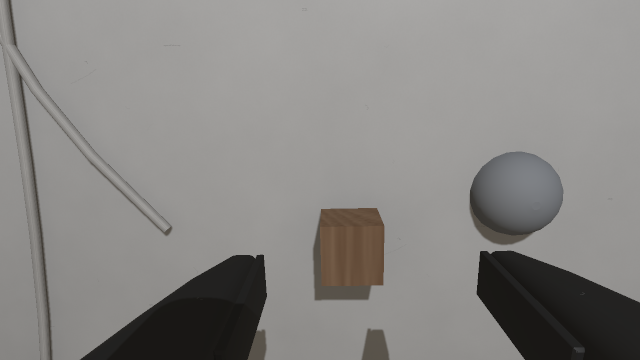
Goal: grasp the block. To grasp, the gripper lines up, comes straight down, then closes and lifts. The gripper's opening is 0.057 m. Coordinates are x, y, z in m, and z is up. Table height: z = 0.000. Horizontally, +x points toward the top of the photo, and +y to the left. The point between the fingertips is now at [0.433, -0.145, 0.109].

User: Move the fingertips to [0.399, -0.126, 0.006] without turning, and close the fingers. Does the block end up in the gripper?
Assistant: No
